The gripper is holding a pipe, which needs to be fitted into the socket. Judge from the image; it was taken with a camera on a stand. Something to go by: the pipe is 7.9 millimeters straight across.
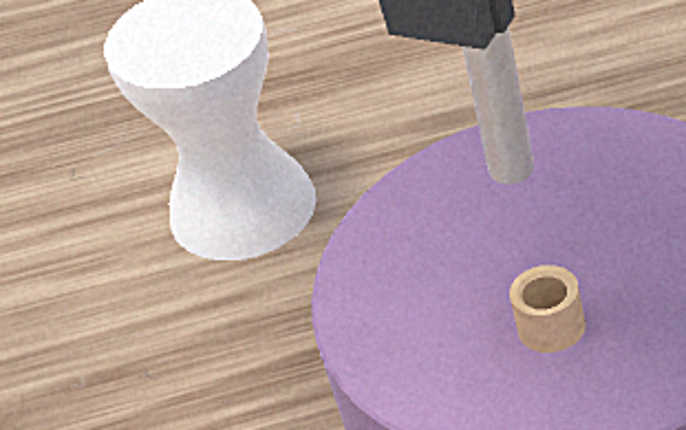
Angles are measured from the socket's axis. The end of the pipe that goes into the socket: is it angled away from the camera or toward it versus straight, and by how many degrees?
Away from the camera, 2°

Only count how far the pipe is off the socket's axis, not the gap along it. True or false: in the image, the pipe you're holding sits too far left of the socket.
True

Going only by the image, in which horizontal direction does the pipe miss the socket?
Leftward
